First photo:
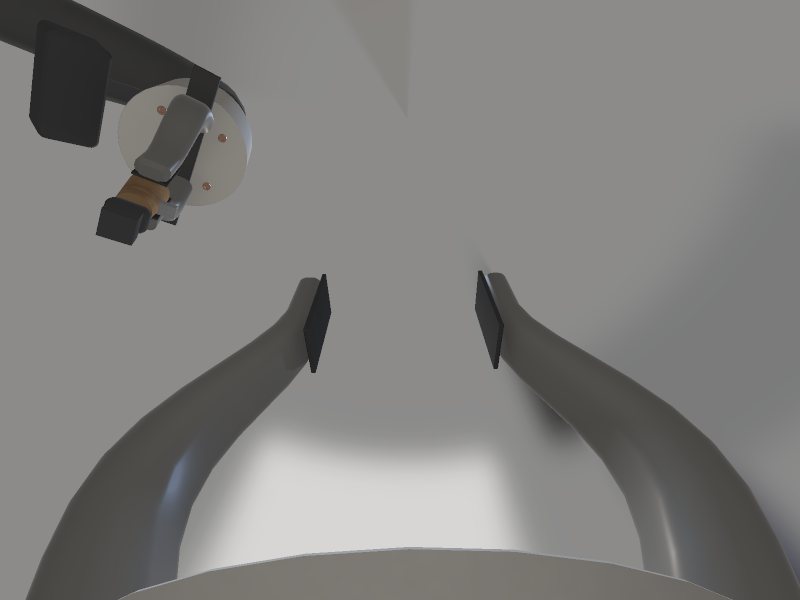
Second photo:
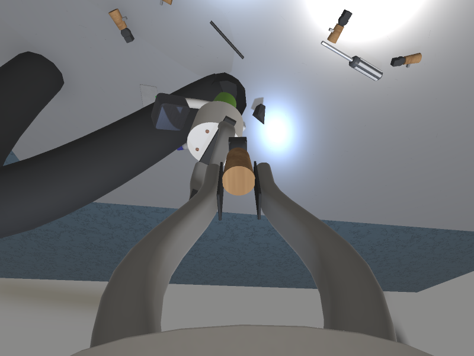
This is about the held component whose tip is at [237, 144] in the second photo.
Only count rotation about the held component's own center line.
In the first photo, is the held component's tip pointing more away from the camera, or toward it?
Toward
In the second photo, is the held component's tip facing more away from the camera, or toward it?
Away
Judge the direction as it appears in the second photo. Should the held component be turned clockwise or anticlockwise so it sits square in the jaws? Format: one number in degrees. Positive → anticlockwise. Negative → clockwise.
0
